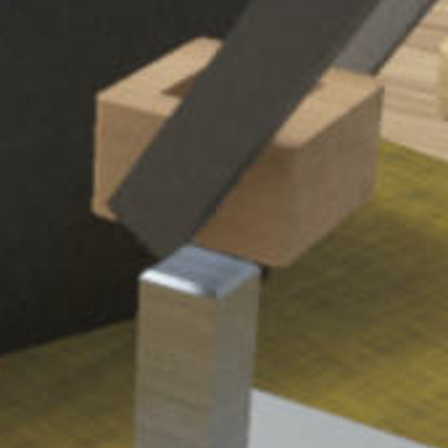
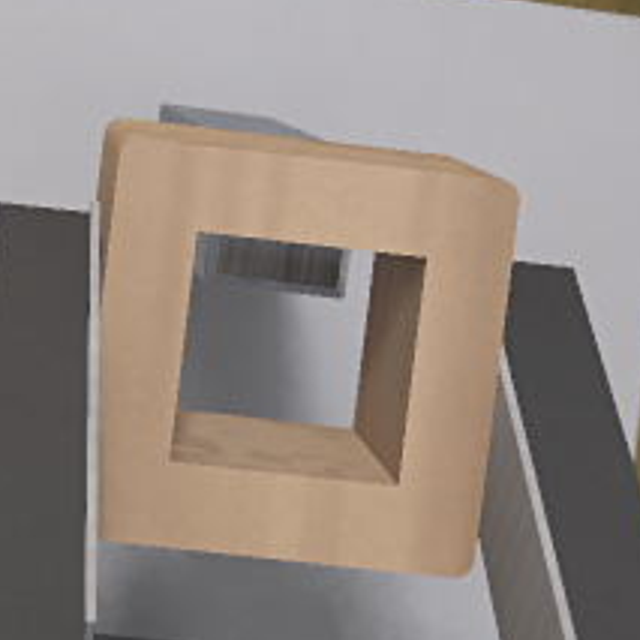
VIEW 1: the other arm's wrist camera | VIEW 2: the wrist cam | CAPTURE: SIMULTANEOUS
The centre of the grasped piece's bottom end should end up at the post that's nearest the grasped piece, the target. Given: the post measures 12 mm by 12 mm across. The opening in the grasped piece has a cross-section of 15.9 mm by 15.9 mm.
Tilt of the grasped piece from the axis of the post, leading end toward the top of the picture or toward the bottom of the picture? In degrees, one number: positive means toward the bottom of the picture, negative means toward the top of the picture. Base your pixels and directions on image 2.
-1
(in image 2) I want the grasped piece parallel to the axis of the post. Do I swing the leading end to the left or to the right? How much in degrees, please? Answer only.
Left, 1 degree
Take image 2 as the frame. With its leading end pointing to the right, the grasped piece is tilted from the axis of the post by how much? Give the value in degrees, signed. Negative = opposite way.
1
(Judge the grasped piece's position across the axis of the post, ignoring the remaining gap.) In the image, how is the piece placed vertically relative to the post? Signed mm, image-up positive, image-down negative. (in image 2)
-5.7 mm
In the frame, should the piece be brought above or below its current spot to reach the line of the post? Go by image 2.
Above
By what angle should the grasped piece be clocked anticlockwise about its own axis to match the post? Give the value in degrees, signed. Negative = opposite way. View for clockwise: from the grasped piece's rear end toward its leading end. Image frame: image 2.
-1
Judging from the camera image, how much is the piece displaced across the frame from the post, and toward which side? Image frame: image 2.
3.9 mm toward the left
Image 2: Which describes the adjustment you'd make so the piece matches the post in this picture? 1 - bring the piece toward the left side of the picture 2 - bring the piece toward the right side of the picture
2
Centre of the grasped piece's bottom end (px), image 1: [235, 203]
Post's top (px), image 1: [201, 266]
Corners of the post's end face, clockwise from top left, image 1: [149, 270], [187, 244], [252, 263], [215, 290]
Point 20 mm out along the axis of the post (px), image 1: [208, 130]
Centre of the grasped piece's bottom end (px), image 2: [263, 315]
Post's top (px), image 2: [285, 220]
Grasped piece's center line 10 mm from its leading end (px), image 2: [283, 341]
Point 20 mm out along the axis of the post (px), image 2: [333, 254]
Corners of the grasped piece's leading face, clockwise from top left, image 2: [105, 115], [462, 156], [418, 512], [62, 473]
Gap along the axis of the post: 12.2 mm
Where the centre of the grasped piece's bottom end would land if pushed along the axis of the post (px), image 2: [239, 289]
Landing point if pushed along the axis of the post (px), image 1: [230, 286]
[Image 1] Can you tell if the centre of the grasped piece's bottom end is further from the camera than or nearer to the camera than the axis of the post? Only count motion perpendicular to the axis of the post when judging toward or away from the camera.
Nearer
